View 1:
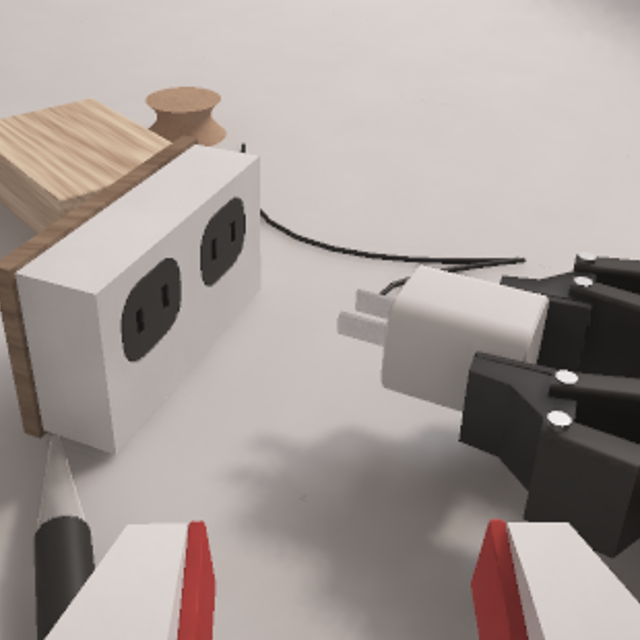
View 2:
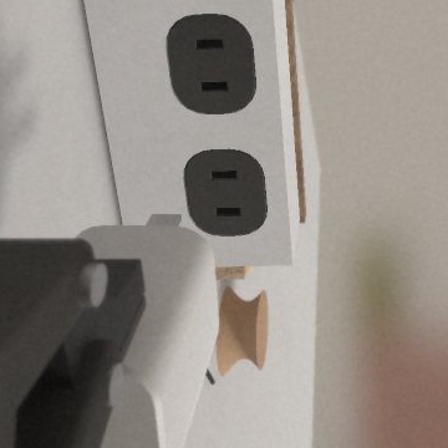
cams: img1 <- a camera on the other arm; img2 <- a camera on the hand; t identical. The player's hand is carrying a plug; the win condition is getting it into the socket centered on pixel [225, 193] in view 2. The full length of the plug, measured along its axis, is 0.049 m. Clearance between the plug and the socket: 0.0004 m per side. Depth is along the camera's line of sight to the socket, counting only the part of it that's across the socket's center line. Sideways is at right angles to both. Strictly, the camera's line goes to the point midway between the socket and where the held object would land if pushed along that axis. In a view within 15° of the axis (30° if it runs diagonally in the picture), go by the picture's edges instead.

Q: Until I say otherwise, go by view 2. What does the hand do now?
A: Tilt the plug's tail end 2.2 deg farther from the camera, pivoting on its tip. Shift the plug 8.6 mm right and 17.3 mm farther from the camera. Then push it straight in.
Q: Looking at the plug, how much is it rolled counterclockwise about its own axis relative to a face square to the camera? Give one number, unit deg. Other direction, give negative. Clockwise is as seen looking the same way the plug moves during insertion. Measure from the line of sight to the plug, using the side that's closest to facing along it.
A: 27.0
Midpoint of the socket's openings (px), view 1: (223, 241)
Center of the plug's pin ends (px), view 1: (347, 310)
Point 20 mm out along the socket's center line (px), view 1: (283, 254)
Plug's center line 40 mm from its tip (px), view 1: (494, 351)
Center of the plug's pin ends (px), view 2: (169, 241)
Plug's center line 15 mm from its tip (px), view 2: (147, 287)
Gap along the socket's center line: 47.5 mm
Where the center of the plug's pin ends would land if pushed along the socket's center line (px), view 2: (216, 136)
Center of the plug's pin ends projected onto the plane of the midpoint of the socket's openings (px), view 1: (193, 273)
